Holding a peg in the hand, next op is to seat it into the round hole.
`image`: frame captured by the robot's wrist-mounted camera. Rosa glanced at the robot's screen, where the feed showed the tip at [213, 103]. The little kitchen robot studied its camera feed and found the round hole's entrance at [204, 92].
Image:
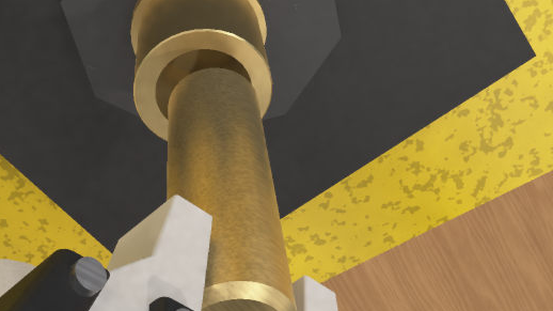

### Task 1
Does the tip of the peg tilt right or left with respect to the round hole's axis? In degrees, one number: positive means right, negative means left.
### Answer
0
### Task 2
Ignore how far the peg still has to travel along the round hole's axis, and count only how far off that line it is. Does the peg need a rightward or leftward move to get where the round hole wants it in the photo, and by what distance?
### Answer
Leftward, 2 mm
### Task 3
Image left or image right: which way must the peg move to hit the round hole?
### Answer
Image left
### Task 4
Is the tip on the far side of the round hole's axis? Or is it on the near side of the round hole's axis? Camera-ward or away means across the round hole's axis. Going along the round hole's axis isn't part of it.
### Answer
Near side
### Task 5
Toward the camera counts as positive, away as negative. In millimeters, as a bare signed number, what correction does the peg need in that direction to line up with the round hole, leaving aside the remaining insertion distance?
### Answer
-3
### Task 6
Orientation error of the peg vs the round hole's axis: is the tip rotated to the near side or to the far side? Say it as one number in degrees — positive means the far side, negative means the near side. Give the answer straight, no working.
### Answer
0
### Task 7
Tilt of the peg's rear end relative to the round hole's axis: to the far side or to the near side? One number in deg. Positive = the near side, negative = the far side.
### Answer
0
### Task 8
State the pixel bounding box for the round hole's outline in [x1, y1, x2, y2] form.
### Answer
[155, 49, 252, 132]
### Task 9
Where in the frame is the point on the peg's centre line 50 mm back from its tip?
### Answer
[225, 249]
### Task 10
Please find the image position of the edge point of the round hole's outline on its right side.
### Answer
[252, 87]
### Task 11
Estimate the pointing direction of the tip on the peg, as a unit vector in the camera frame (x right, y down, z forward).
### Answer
[-0.18, -0.44, 0.88]
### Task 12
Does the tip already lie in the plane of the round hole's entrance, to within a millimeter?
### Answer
No
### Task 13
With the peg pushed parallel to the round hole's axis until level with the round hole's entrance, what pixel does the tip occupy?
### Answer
[211, 79]
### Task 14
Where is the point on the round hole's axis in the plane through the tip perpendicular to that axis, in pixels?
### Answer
[206, 116]
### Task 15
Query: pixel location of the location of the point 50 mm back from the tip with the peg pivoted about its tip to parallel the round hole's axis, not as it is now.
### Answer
[227, 248]
